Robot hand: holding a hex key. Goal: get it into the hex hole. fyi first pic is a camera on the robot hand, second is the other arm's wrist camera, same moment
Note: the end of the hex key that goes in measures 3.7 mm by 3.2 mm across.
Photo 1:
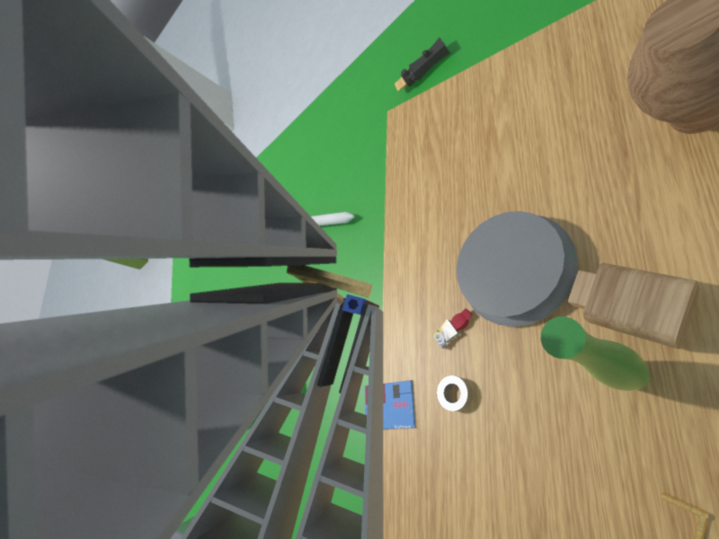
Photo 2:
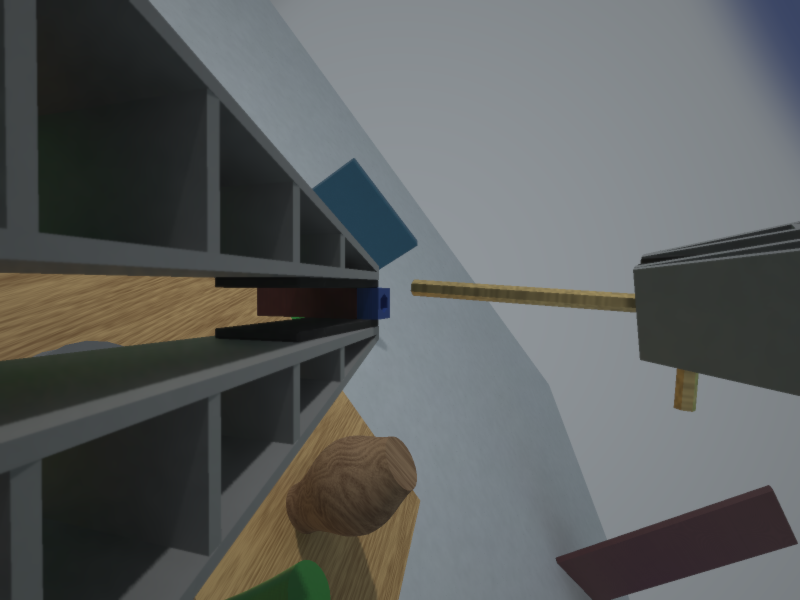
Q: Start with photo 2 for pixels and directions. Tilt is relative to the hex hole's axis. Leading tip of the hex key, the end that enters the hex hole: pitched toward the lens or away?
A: Toward the lens

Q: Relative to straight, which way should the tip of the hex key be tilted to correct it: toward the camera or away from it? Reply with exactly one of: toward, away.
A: away

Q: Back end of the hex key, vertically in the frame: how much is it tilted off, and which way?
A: 4°, down

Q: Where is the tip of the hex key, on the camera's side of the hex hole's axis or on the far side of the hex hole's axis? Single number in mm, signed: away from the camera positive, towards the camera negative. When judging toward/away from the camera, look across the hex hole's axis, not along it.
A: -0.1
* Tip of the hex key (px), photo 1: (339, 300)
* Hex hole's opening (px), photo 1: (353, 304)
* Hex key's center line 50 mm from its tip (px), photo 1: (302, 274)
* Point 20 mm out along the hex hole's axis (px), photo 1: (339, 299)
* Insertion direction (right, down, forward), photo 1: [0.22, 0.17, 0.96]
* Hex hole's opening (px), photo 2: (384, 303)
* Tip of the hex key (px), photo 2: (412, 287)
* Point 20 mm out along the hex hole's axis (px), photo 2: (467, 304)
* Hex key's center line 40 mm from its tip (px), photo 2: (602, 300)
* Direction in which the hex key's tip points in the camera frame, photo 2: [-0.95, -0.07, 0.31]
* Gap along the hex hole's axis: 7.1 mm
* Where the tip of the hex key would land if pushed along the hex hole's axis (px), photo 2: (384, 287)
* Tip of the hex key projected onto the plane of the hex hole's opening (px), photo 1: (344, 301)

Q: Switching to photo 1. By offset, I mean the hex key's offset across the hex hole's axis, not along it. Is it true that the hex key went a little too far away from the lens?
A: Yes

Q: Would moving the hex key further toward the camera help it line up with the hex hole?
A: Yes
